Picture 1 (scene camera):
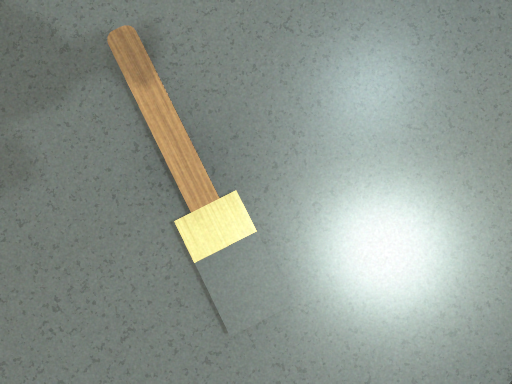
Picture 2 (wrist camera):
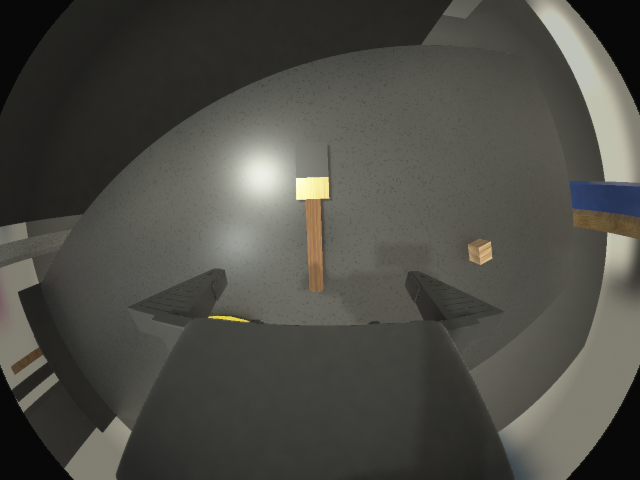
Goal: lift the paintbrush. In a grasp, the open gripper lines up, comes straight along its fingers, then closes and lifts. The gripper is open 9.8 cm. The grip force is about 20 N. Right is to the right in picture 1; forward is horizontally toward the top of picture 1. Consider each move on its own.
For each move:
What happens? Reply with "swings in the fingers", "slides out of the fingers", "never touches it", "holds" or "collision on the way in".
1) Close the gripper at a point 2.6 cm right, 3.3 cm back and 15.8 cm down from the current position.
holds
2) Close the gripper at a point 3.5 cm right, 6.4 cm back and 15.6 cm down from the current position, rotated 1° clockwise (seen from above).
holds
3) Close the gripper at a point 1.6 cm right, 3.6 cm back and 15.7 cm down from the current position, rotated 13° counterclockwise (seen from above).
holds
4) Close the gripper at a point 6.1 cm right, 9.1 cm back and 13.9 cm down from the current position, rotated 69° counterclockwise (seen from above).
never touches it
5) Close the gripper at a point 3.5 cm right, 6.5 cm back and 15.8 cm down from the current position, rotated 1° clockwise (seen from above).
holds
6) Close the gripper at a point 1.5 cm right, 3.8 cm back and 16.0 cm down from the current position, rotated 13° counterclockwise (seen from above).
holds
